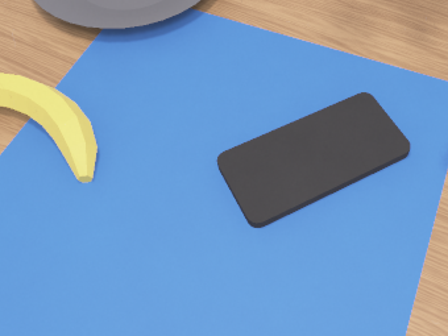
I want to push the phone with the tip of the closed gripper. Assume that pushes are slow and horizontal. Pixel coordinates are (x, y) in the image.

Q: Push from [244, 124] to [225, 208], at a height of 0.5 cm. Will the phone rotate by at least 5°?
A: Yes

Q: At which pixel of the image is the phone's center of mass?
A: [314, 155]
